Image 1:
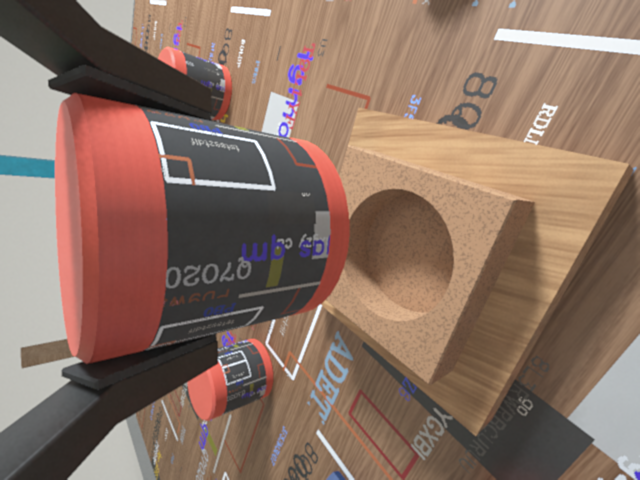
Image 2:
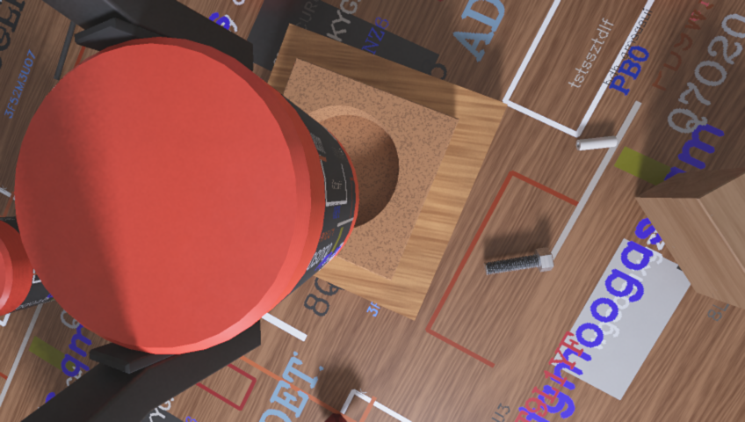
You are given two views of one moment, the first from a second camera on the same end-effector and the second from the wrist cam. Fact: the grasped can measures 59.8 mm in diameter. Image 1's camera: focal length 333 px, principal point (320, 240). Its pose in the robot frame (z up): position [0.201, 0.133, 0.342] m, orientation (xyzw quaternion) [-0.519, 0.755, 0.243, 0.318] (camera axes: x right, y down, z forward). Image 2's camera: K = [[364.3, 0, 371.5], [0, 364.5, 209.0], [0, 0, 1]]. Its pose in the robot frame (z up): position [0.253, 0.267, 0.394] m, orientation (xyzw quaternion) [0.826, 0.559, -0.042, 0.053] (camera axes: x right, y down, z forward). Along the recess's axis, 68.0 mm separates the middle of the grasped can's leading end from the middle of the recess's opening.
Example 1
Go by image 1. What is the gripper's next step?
Move the grasped can 14.2 mm toward the bottom of the picture and 7.7 mm away from the viewer. Then guide it straight in.
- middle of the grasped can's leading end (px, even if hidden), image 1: (291, 227)
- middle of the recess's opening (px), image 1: (389, 254)
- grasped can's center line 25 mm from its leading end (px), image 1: (226, 228)
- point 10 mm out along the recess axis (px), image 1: (377, 256)
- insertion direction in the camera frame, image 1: [0.73, -0.04, 0.68]
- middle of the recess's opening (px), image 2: (337, 168)
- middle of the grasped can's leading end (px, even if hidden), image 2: (277, 196)
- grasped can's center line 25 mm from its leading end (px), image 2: (245, 197)
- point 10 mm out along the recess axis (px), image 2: (332, 166)
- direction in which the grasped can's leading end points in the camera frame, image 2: [0.11, -0.04, 0.99]
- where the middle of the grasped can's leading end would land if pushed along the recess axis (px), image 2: (325, 195)
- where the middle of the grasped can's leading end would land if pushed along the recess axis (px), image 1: (400, 225)
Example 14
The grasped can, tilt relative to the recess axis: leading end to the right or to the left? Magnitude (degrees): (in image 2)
left, 1°
